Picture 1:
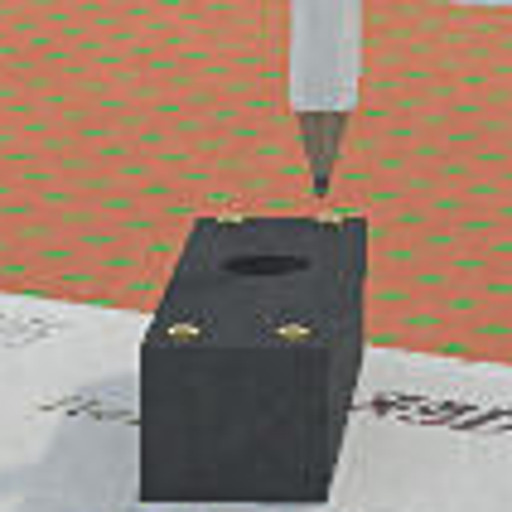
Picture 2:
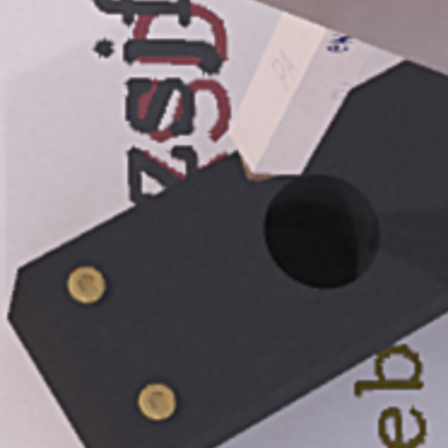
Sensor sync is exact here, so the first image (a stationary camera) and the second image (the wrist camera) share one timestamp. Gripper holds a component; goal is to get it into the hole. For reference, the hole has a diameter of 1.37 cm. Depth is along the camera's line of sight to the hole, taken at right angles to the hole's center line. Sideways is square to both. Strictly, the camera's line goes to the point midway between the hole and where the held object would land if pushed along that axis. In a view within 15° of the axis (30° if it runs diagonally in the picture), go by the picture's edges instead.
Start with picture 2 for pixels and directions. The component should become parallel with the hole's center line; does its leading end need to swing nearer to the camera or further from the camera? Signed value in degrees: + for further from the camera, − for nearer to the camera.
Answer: 1
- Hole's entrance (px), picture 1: (265, 265)
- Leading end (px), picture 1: (320, 197)
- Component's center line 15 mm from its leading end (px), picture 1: (323, 95)
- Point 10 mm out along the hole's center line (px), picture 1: (265, 197)
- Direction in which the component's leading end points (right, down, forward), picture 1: [0.04, 0.91, 0.42]
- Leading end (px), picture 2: (252, 177)
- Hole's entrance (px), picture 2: (322, 231)
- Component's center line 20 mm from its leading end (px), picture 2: (286, 112)
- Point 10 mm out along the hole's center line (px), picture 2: (340, 204)
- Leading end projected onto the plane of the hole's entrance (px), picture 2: (240, 201)
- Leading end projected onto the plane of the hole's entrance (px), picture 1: (319, 255)

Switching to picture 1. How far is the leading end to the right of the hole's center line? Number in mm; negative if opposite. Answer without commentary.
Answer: 8.0

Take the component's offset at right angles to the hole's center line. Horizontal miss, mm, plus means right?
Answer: 8.0 mm
